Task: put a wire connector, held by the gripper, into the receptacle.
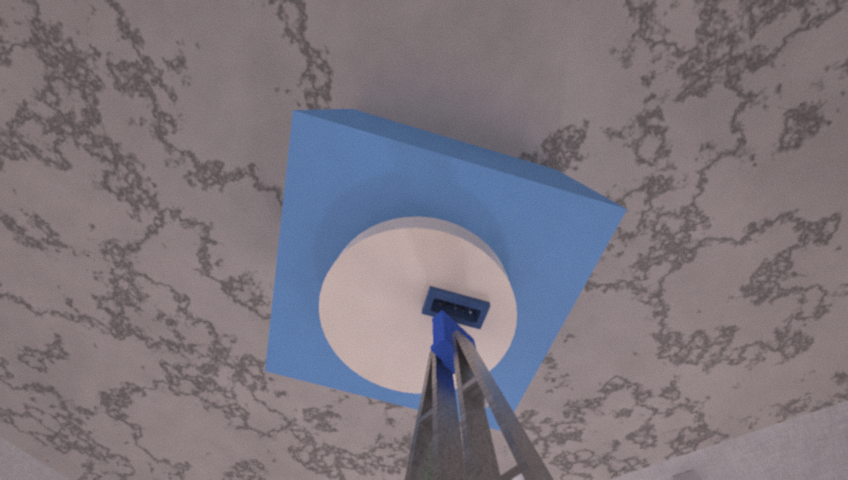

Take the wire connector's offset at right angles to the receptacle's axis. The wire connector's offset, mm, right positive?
-1.2 mm
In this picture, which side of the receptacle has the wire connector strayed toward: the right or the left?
It has strayed toward the left.
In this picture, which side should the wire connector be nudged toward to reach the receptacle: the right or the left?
It should be nudged toward the right.
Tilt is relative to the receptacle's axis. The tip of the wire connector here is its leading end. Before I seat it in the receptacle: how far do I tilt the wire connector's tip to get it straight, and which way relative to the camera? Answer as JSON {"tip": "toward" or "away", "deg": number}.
{"tip": "toward", "deg": 3.9}
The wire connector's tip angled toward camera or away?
away
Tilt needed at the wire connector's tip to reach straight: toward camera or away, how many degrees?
Toward, 3.9°
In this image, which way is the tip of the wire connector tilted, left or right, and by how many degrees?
Left, 3.5 degrees
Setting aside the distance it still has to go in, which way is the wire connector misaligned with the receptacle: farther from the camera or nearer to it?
Farther
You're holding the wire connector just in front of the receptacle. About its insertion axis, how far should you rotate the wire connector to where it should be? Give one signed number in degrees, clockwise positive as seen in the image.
-30.1°
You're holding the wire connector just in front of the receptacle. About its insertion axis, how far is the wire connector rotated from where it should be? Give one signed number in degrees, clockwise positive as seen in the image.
+30.1°
